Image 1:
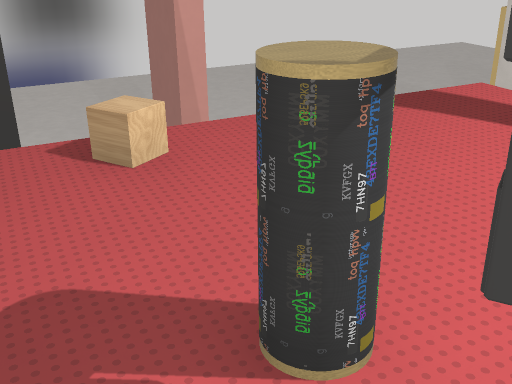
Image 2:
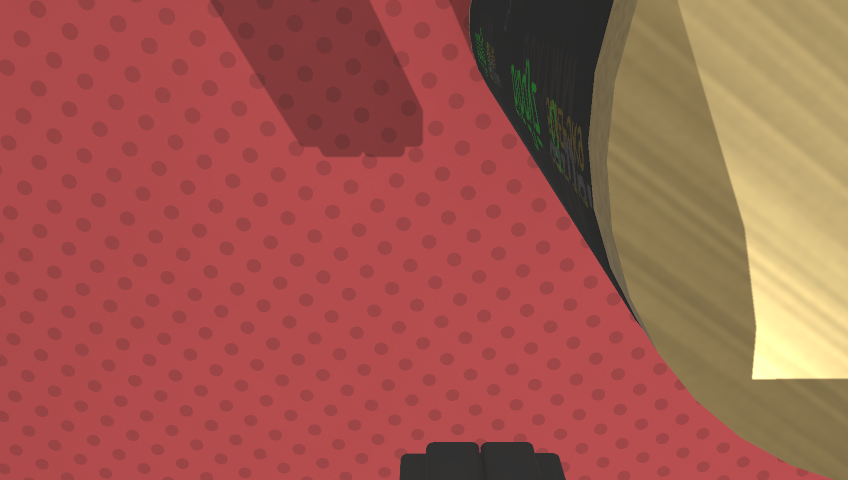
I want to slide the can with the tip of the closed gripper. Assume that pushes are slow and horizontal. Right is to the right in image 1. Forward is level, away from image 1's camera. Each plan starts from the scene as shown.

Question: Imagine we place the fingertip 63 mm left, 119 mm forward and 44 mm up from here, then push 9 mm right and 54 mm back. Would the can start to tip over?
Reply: Yes

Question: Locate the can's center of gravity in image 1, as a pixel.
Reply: [320, 212]

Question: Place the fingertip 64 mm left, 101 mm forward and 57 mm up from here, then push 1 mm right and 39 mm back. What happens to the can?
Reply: It starts to tip over.
